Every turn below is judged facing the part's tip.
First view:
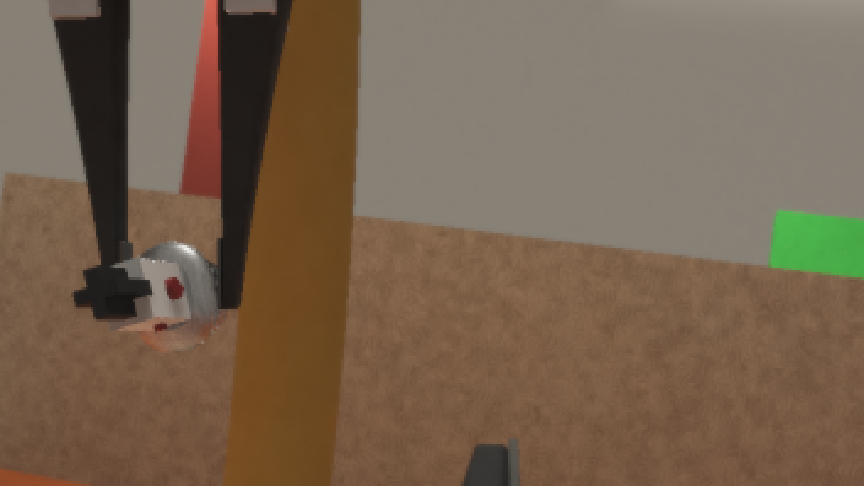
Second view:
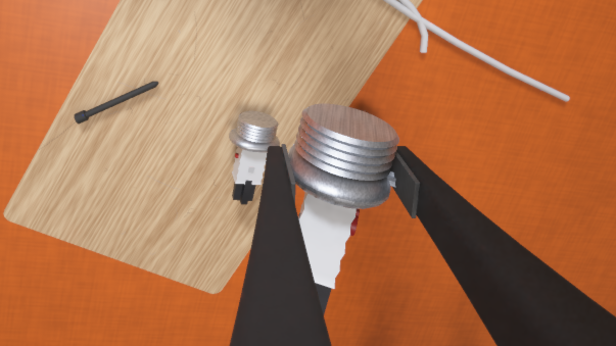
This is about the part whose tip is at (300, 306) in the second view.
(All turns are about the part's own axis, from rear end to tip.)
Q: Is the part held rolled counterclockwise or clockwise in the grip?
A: Counterclockwise
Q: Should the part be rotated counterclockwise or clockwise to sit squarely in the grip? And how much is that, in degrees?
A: 15° clockwise
